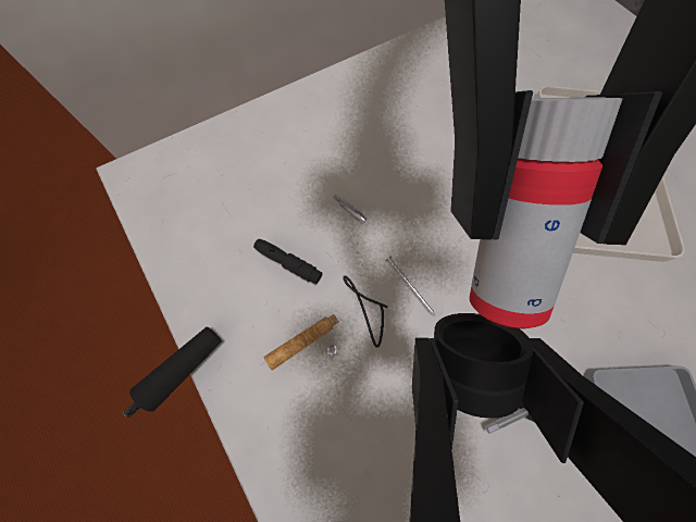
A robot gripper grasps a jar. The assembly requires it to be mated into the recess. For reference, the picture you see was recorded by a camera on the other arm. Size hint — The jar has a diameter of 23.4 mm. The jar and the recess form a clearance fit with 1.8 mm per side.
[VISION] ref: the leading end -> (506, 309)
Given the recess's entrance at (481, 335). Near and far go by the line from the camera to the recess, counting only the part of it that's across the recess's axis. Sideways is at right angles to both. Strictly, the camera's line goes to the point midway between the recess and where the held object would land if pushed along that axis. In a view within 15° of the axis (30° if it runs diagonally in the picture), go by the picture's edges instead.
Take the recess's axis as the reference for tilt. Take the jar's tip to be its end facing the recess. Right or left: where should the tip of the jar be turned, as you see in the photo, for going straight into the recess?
right
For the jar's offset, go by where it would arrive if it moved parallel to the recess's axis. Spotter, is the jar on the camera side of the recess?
Yes
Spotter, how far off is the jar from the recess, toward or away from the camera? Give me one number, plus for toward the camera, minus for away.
+9.1 mm
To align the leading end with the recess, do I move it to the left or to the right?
left
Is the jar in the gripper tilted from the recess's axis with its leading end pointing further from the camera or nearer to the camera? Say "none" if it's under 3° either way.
further
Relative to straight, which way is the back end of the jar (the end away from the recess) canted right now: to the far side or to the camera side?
Camera side
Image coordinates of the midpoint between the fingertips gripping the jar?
(526, 225)
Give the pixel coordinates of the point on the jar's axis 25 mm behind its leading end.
(525, 237)
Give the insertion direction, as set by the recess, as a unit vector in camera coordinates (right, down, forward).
[0.01, 0.94, 0.34]
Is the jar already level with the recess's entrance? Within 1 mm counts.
no
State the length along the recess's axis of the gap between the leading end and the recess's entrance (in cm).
1.71
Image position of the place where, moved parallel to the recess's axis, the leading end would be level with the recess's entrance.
(498, 353)
